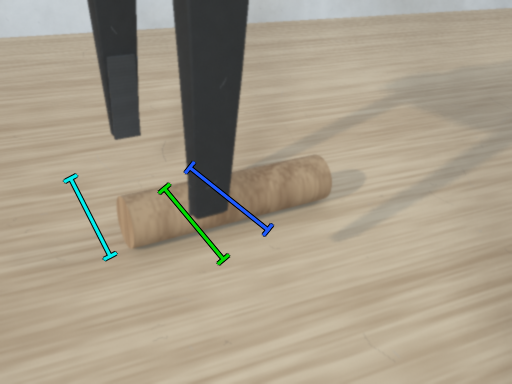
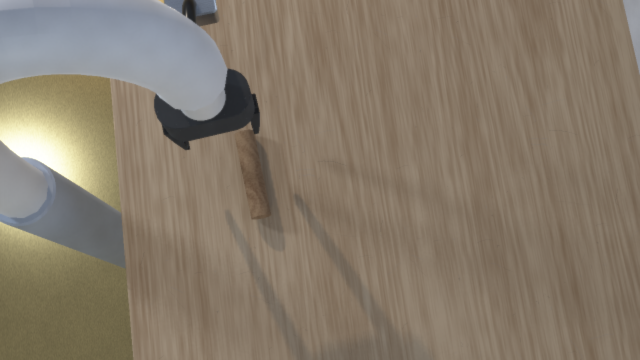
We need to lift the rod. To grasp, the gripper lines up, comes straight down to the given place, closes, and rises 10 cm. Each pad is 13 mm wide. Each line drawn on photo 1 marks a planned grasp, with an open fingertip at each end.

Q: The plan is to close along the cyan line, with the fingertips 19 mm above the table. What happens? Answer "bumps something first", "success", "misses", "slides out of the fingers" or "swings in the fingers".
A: misses
